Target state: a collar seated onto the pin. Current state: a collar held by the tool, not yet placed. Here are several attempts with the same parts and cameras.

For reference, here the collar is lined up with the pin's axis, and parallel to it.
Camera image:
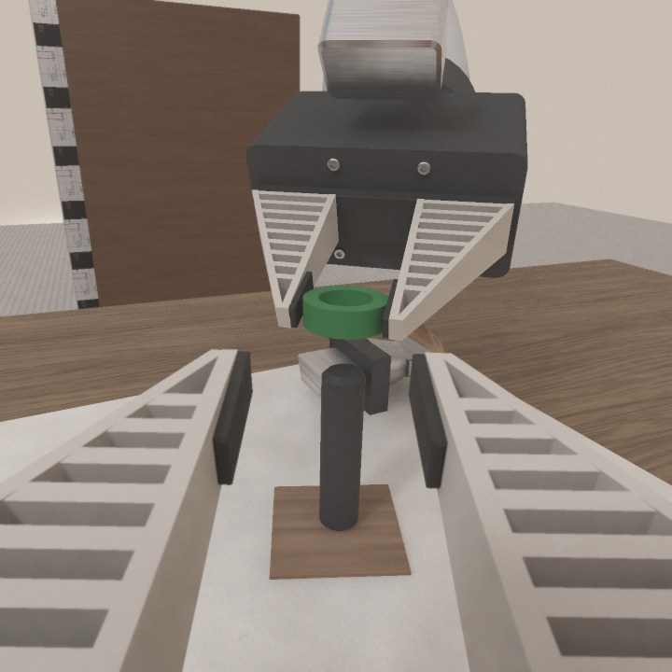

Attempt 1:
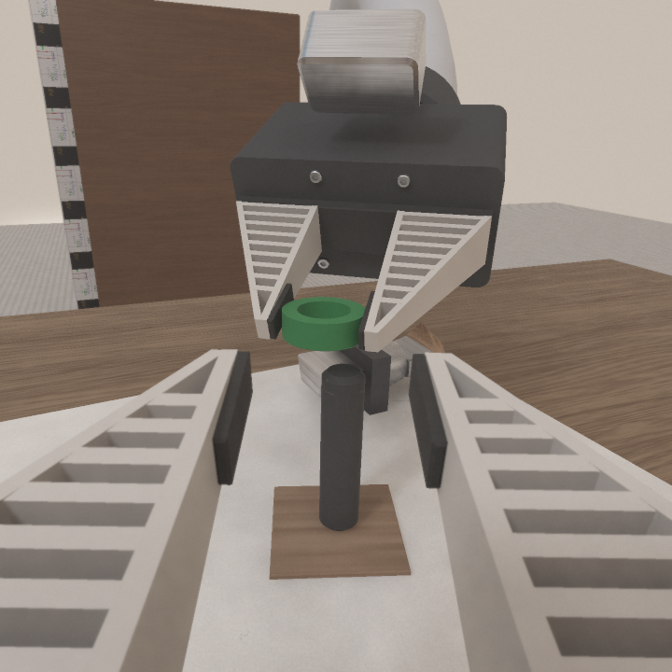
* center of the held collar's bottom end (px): x=323, y=335
